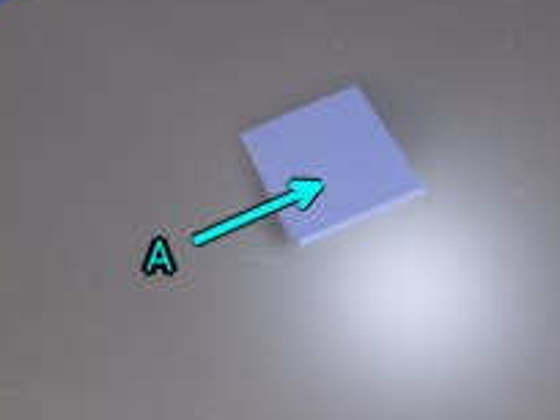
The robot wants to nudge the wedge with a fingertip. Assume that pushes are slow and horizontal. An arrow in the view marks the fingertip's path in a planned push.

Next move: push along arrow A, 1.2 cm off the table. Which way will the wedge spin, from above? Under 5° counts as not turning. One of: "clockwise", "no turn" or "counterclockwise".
no turn
